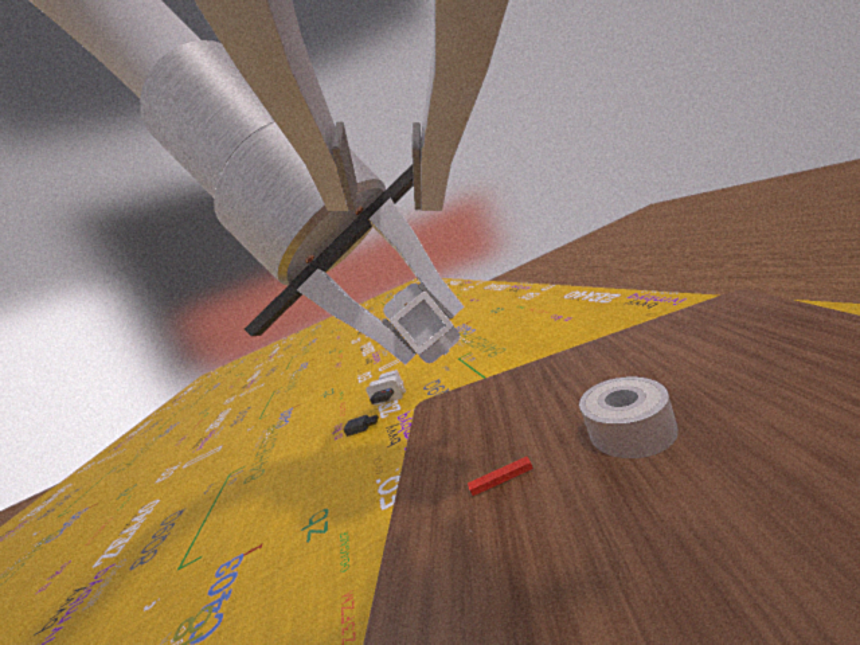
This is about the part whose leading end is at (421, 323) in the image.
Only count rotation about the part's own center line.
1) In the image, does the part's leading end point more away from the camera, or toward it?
Toward

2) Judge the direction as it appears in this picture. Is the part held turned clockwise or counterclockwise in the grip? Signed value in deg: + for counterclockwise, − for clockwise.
-5

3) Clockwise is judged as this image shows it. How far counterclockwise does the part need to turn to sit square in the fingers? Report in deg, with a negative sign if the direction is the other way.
5
